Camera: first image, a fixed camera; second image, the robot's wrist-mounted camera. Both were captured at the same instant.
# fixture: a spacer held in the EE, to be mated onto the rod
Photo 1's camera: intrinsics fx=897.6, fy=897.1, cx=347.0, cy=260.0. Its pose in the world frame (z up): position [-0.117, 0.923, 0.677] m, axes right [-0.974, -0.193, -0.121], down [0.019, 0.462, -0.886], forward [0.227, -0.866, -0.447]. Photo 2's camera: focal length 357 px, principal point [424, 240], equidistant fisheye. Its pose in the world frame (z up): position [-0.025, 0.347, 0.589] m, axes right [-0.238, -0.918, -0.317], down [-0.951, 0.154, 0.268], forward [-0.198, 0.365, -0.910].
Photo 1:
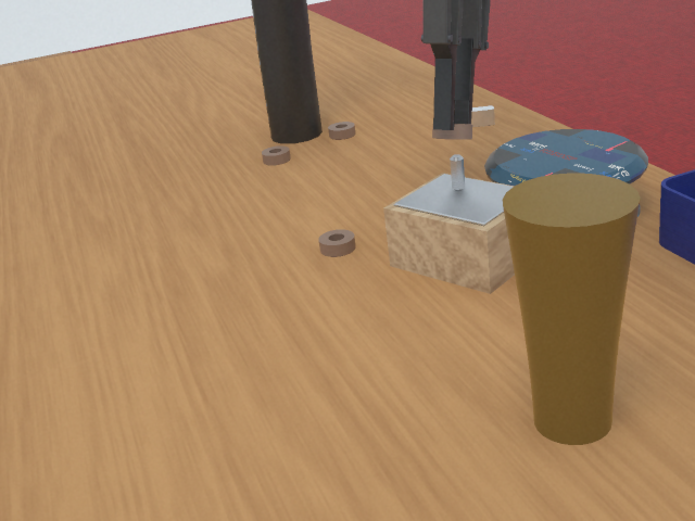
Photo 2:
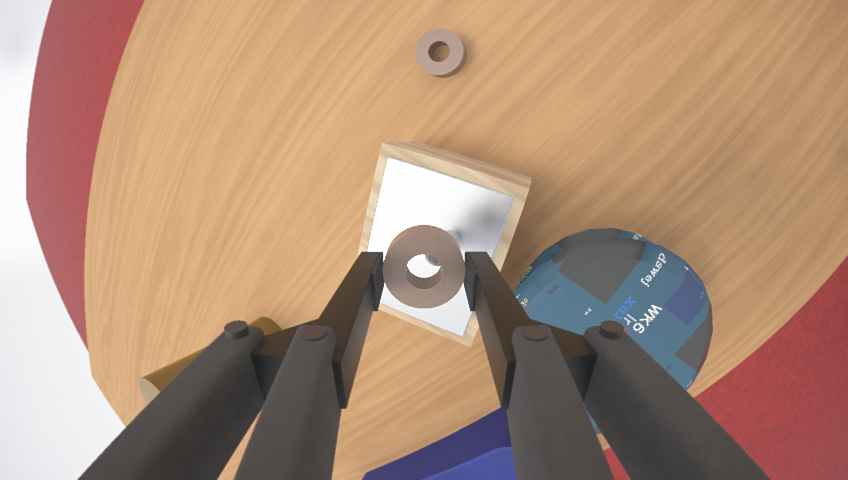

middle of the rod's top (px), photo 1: [456, 156]
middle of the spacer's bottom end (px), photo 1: [452, 138]
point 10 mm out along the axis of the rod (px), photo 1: [455, 141]
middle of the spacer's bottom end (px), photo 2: [423, 261]
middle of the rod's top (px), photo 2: [434, 256]
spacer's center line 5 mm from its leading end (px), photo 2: [423, 267]
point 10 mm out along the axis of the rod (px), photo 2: [425, 265]
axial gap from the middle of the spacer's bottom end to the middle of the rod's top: 12 mm
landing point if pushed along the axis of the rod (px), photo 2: [434, 251]
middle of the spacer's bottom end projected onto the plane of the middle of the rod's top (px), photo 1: [453, 155]
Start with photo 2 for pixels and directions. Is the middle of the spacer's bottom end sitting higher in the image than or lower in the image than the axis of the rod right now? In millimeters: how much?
higher, 2 mm
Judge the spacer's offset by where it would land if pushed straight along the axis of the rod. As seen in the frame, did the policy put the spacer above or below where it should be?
Above
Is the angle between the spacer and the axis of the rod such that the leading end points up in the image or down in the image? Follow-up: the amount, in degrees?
0°
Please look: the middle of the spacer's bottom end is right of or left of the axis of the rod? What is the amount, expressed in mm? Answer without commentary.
0 mm
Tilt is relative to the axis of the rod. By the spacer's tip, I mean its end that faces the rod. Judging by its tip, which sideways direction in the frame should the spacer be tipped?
Right
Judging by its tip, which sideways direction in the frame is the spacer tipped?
Left
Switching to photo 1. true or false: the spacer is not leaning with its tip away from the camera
true
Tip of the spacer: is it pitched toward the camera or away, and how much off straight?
Toward, 17°
